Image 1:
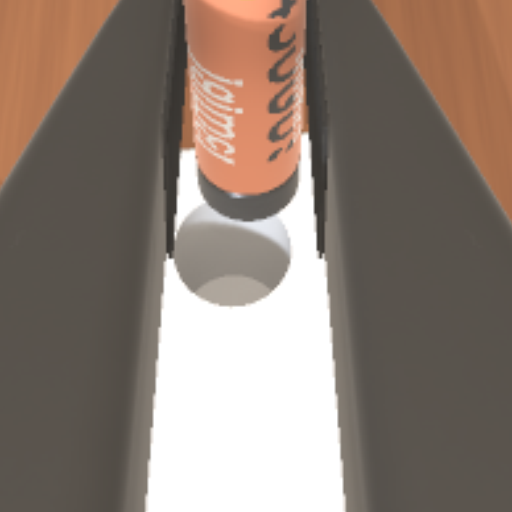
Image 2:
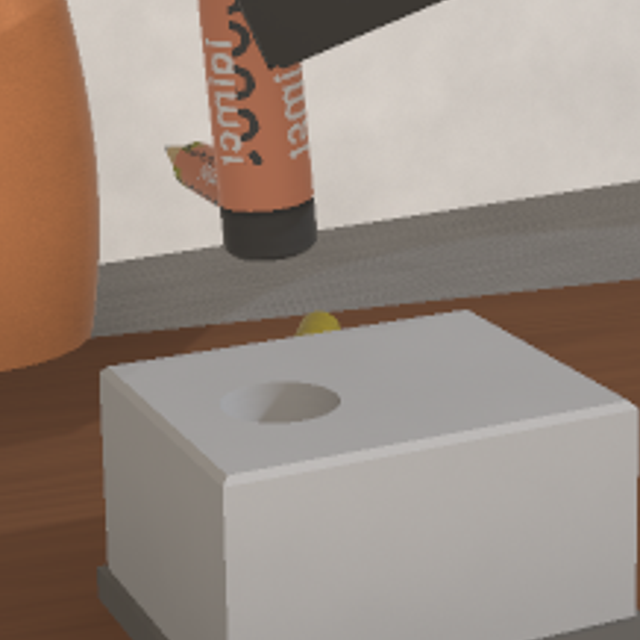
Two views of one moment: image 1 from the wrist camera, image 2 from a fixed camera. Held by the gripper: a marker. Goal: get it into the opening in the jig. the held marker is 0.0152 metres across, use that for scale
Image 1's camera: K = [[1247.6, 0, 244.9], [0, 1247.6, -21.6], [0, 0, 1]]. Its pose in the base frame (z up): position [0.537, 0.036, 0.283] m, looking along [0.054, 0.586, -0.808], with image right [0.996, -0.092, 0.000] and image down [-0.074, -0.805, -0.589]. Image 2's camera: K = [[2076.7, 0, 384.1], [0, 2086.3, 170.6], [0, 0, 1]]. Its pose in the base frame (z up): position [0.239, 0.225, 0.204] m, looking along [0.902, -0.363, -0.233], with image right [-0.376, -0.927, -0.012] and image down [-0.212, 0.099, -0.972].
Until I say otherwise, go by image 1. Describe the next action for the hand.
Swing the marker's top 4 deg towards the camera, pivoting on its lower end. Move the marker 3 mm left. Then push it straight in.
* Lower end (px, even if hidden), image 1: x=248, y=179
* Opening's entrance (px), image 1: x=232, y=249
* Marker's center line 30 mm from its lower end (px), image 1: x=246, y=59
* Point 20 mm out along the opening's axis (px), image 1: x=231, y=195
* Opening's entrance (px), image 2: x=280, y=402
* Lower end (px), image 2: x=271, y=248
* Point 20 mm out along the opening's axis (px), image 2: x=277, y=283
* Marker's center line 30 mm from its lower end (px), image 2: x=253, y=66
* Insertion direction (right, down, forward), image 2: [0.01, 0.97, 0.23]
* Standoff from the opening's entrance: 25 mm
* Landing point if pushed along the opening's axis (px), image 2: x=275, y=396
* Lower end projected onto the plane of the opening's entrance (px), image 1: x=248, y=249
